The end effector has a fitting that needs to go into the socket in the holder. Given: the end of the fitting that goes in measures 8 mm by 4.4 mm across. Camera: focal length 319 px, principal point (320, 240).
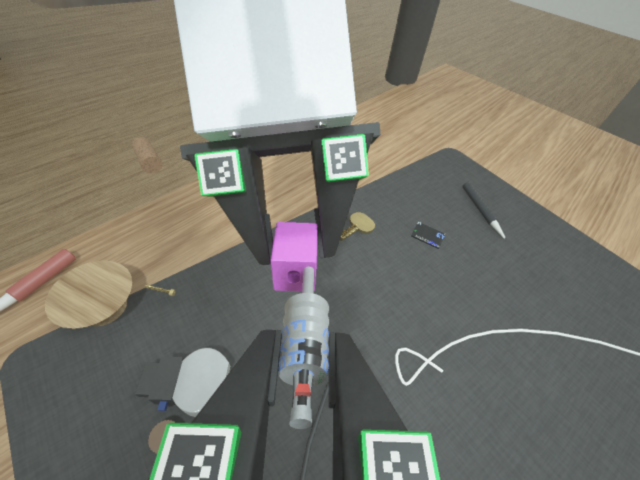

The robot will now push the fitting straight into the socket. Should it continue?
No. Twist the fitting 2° counterclockwise, as seen from its rear end. Move the fitting 6.2 mm left and 4.3 mm to the far side. Then slide it straight in.
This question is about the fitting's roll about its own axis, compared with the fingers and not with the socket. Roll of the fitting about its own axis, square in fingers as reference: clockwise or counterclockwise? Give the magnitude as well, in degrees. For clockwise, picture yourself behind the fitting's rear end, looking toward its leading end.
2° clockwise
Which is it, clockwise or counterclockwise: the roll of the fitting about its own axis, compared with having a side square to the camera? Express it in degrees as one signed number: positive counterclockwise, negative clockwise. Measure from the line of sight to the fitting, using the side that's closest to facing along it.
-2
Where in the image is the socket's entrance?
(294, 277)
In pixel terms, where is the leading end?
(308, 272)
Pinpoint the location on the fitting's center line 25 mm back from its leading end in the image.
(305, 325)
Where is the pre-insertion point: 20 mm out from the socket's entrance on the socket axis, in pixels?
(290, 318)
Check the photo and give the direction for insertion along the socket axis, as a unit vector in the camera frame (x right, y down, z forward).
[0.01, -0.73, 0.68]
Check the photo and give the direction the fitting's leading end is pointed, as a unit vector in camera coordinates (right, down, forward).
[0.02, -0.72, 0.69]
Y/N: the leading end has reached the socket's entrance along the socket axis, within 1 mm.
yes
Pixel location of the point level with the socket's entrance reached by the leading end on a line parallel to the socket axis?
(308, 271)
